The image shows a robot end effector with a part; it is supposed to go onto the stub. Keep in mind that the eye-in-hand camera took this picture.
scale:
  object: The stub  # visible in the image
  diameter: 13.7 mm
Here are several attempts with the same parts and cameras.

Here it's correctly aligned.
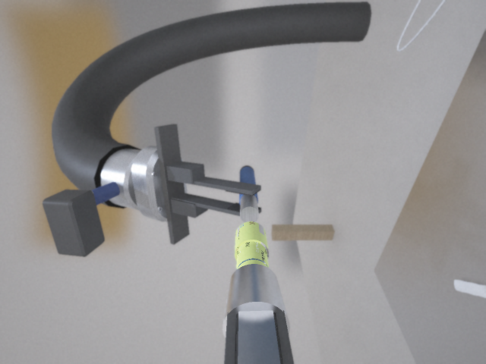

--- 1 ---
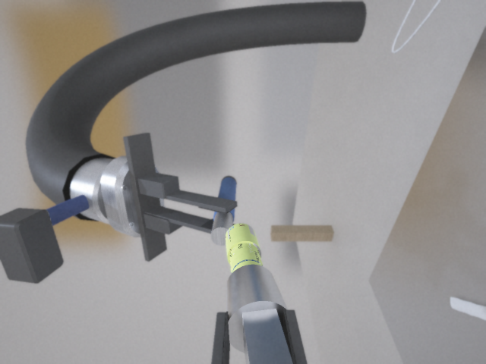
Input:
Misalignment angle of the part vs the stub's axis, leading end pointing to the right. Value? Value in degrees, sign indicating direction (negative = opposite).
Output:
-6
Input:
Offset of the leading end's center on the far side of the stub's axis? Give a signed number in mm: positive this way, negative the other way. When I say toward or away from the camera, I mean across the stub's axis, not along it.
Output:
-5.0
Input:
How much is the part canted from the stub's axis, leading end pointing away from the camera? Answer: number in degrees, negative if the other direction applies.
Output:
2
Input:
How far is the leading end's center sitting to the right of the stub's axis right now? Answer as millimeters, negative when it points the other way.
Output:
12.2

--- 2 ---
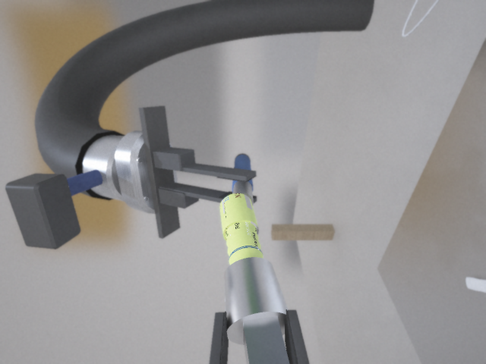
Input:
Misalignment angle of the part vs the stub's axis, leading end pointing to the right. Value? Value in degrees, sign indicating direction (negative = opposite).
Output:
-9
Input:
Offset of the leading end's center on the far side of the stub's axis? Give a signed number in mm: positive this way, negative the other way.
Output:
-4.4
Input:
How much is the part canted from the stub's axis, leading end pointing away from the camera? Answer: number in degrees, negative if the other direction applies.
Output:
-18
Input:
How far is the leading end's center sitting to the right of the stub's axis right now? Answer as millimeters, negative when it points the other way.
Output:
-4.2
